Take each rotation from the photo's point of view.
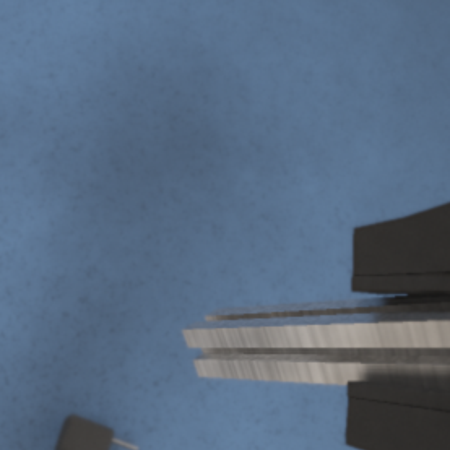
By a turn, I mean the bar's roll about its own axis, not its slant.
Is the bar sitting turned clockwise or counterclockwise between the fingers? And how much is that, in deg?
counterclockwise, 26°

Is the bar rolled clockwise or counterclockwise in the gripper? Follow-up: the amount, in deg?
counterclockwise, 26°
